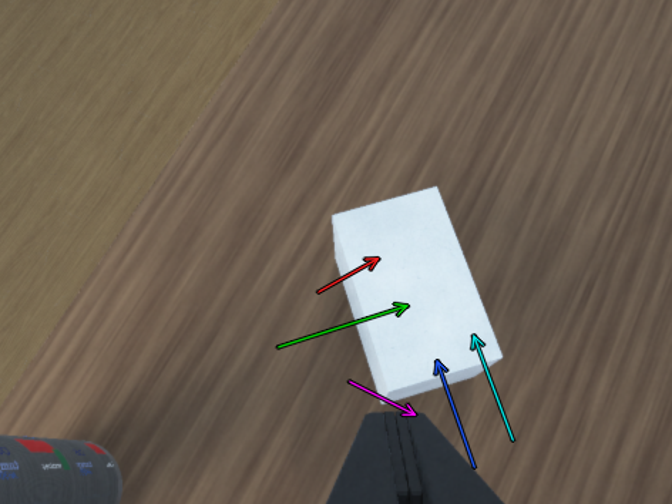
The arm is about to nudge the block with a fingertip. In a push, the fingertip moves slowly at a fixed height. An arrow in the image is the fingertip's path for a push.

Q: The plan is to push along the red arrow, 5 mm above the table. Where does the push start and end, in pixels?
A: From (318, 292) to (377, 258)

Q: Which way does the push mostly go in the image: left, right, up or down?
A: right

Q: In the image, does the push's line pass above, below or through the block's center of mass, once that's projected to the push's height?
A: Above it

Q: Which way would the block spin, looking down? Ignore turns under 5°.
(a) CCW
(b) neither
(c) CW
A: c
